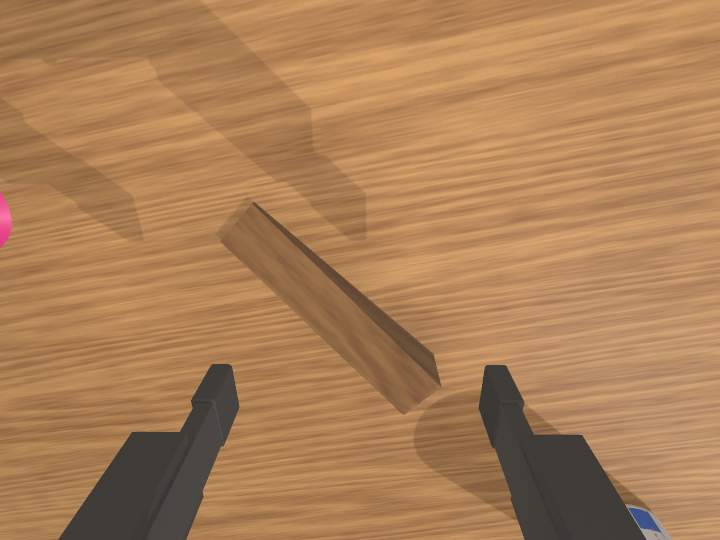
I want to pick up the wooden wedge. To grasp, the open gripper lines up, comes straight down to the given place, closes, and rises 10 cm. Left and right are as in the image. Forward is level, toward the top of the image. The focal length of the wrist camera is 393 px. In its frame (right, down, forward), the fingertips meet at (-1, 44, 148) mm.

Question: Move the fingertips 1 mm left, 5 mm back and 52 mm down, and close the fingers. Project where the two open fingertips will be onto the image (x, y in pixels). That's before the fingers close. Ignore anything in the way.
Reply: (266, 323) and (449, 323)

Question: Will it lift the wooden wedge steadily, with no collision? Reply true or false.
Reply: true
